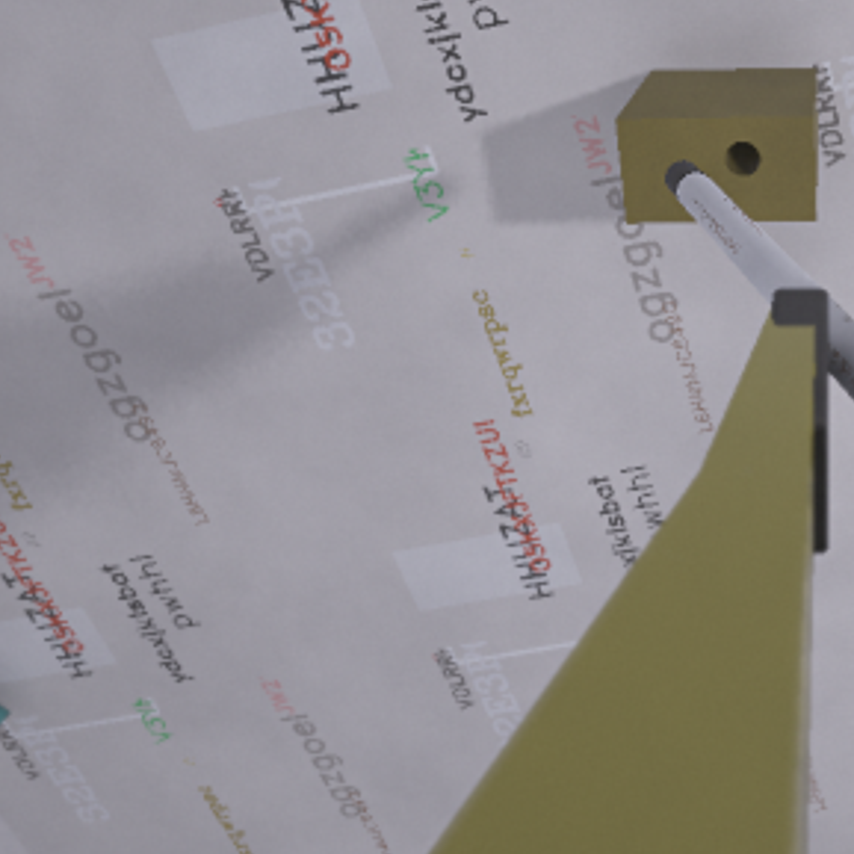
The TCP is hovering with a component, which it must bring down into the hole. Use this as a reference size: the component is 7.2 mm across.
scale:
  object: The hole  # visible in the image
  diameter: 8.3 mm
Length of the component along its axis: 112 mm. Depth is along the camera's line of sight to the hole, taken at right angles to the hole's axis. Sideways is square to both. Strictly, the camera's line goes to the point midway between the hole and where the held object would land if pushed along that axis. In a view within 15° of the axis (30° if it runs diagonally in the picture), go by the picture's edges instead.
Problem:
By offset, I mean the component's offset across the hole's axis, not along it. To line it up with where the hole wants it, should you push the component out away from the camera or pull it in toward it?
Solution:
Push out
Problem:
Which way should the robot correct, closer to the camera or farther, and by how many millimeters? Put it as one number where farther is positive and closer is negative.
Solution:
+2.5 mm
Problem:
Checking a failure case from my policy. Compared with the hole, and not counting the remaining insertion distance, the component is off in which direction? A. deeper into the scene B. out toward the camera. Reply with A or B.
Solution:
B
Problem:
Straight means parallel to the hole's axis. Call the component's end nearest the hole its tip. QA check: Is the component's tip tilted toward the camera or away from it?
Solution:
The tip is tilted 9° away from the camera.
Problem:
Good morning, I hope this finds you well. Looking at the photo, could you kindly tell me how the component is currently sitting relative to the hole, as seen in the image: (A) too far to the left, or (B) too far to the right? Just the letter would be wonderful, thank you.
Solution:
A
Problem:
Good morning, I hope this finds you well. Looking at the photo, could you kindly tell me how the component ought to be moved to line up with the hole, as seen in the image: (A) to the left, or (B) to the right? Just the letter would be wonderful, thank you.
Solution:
B
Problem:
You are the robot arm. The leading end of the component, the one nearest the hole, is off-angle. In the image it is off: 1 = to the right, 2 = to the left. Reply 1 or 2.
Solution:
2
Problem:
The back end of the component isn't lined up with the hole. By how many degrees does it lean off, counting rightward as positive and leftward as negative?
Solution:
+19°
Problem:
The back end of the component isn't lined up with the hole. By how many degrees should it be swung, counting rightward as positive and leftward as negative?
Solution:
-19°
